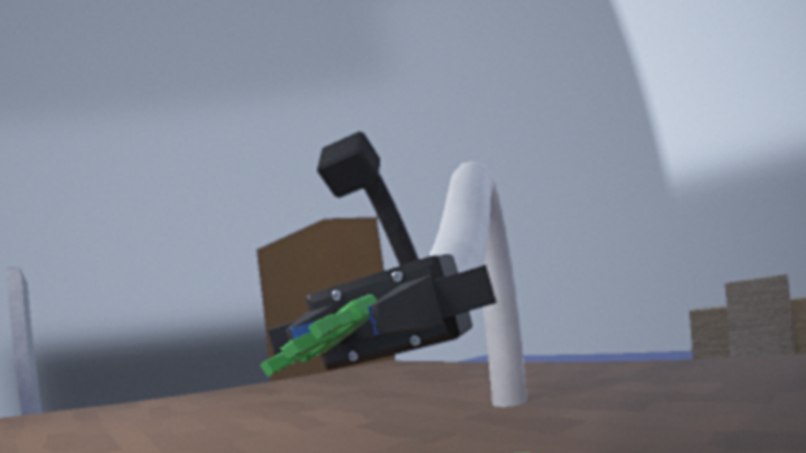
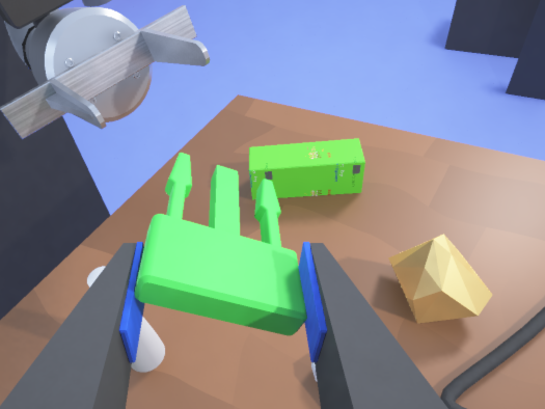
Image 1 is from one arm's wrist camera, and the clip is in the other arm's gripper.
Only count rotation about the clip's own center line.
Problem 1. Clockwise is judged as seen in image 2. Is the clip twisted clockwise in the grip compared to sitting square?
Yes
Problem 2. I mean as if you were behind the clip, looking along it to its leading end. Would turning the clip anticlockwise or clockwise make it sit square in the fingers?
Anticlockwise
